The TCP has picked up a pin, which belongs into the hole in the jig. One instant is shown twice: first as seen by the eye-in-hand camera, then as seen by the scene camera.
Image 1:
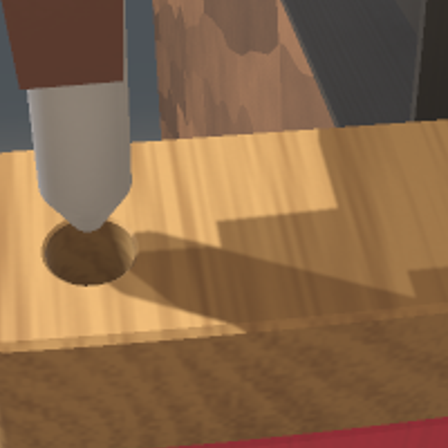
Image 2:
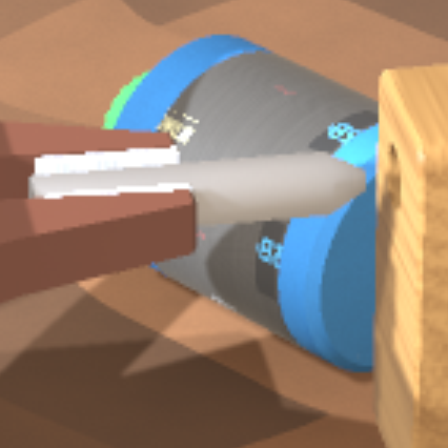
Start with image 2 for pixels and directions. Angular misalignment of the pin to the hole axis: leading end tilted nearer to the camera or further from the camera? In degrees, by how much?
0°

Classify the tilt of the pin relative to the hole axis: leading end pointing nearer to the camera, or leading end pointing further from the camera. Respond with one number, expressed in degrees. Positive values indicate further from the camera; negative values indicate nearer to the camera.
0

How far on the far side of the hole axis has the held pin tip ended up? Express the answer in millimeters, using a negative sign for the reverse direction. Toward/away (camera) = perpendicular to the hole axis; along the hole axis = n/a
0.0

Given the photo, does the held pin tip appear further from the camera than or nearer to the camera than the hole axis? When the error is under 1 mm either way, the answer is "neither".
neither
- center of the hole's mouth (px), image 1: [90, 249]
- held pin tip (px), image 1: [88, 220]
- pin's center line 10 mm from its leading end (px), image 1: [82, 155]
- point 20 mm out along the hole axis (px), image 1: [79, 118]
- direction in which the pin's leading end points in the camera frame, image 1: [0.01, 0.73, 0.68]
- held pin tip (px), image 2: [364, 180]
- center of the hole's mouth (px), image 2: [393, 177]
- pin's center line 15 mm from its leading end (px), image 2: [271, 187]
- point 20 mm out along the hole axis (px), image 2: [269, 188]
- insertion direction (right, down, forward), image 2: [0.99, -0.09, 0.07]
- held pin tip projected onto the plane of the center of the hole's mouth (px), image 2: [393, 177]
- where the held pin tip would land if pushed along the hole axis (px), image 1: [90, 249]

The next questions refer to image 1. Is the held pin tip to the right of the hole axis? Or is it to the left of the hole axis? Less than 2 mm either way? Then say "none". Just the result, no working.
none

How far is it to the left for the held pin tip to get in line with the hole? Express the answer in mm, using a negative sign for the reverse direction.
0.0
